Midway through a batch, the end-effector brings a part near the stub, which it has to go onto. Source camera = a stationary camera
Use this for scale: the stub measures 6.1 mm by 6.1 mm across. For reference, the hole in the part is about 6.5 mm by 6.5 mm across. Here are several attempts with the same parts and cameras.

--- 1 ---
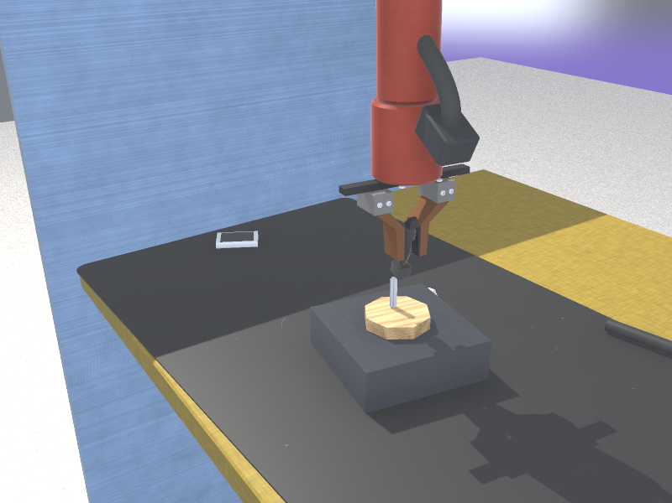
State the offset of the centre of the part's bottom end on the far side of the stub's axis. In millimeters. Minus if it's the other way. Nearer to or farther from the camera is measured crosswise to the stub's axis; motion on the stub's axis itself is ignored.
-6
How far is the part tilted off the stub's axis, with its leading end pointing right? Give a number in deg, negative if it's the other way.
-9
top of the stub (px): [393, 277]
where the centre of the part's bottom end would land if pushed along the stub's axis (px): [399, 280]

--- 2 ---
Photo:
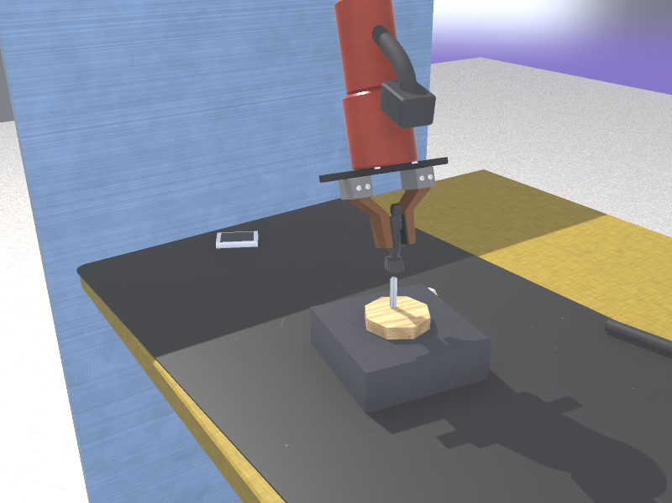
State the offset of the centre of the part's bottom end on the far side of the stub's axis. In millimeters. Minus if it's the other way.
0
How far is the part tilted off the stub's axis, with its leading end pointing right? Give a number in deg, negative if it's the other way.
0
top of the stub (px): [393, 277]
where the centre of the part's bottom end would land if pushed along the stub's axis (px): [393, 277]

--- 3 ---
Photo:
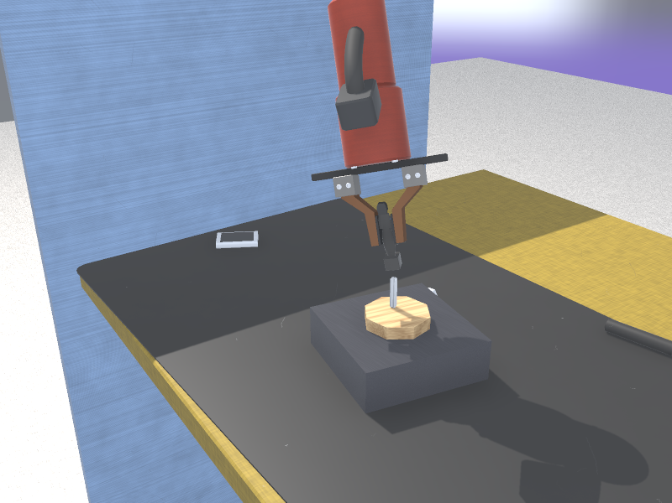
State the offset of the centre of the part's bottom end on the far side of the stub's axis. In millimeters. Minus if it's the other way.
+1
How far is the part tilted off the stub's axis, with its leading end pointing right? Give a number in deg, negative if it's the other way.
+12
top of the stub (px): [393, 277]
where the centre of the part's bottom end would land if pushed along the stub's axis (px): [393, 276]

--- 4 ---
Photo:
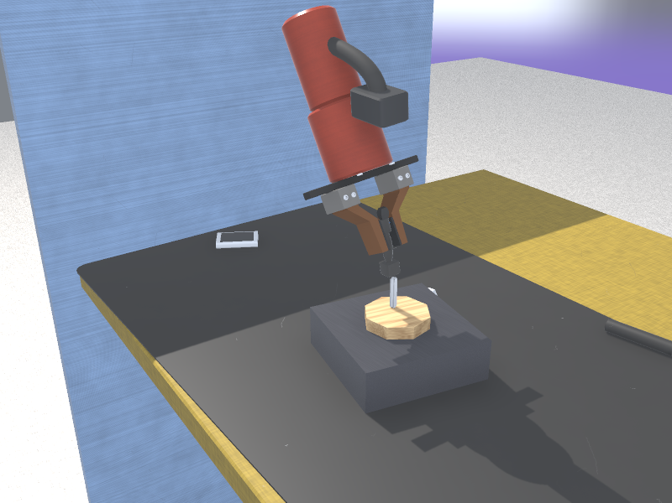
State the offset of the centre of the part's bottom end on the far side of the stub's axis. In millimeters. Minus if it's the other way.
-2
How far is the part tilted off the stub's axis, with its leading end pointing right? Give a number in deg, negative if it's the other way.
+8
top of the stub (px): [393, 277]
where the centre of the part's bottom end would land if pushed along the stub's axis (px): [390, 278]

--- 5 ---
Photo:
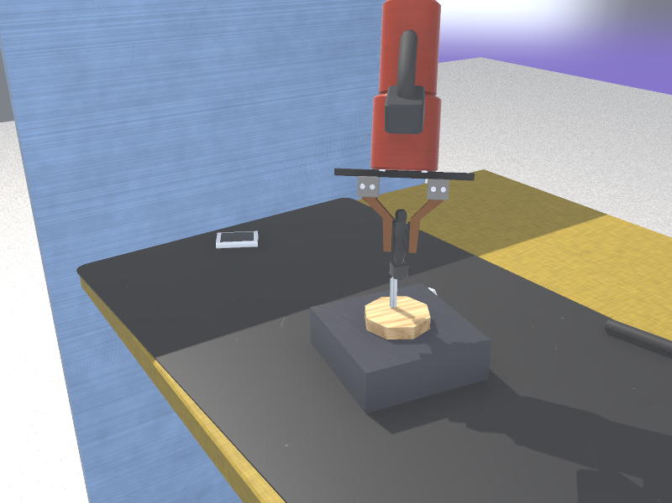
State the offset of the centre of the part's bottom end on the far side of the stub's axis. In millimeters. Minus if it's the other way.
-4
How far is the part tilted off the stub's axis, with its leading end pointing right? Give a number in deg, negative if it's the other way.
0
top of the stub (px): [393, 277]
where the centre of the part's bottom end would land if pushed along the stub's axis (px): [398, 279]

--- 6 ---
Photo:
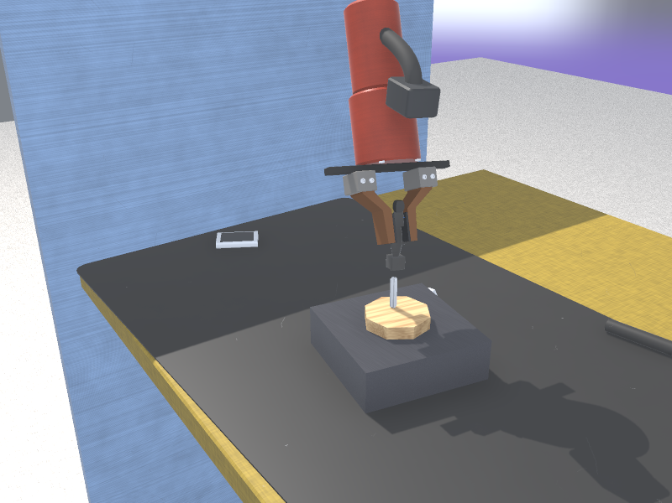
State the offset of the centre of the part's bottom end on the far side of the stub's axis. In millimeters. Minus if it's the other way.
+3
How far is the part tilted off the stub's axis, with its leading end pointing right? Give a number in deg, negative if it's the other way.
-1
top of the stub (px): [393, 277]
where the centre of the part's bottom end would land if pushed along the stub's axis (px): [394, 275]

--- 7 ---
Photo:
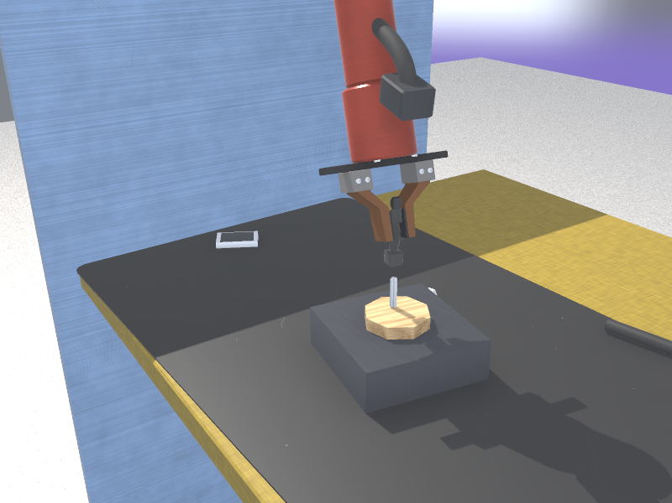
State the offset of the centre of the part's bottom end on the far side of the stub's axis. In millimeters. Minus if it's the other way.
+2
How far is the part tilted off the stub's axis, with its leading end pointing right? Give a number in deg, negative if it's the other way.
-1
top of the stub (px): [393, 277]
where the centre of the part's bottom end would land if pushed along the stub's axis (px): [392, 276]

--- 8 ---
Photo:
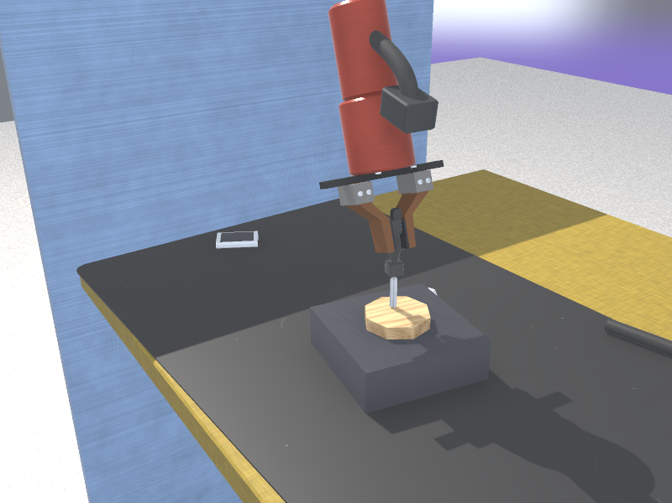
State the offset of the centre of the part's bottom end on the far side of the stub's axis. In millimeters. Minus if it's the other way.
0
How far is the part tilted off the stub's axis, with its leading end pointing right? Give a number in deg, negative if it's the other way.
0
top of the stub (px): [393, 277]
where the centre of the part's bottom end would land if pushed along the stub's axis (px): [394, 277]
